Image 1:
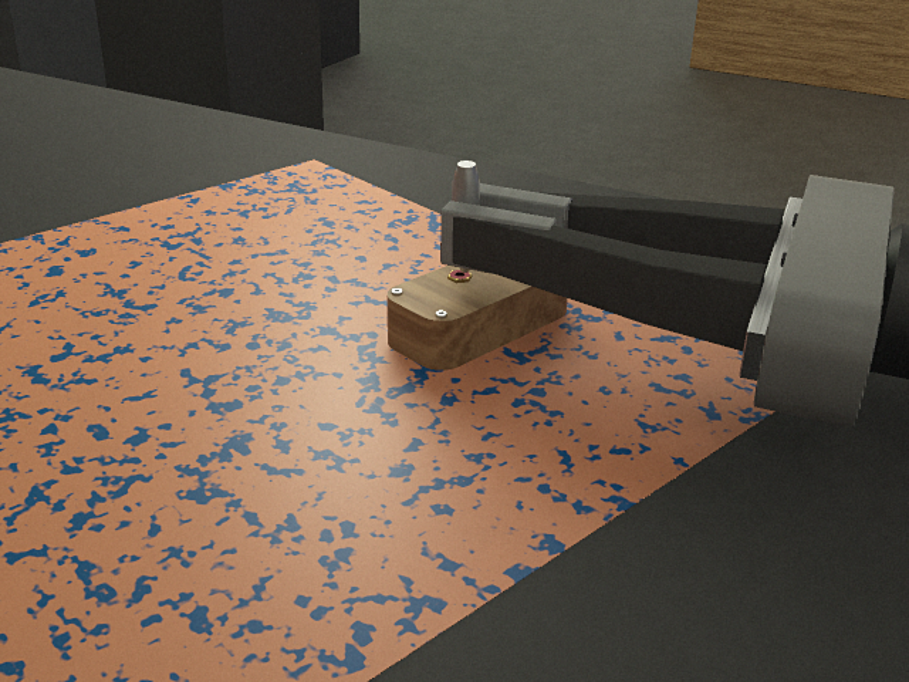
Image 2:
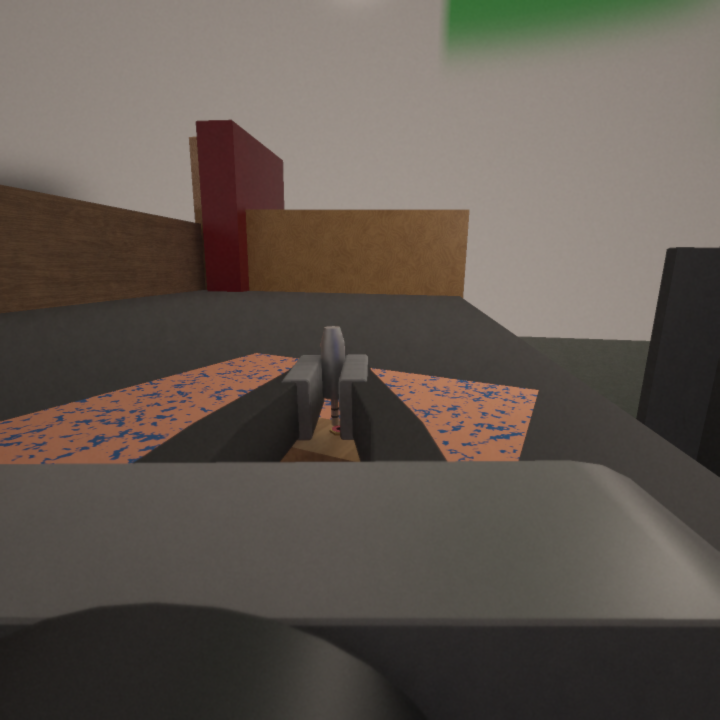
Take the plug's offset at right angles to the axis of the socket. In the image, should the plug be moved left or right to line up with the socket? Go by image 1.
Left
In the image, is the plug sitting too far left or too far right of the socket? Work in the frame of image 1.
Right
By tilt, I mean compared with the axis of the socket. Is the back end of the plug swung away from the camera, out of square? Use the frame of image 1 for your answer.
No
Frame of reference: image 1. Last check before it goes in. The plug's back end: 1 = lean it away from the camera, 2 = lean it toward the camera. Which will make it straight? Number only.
1
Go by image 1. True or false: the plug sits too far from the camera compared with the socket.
False
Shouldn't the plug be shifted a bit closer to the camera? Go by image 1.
No
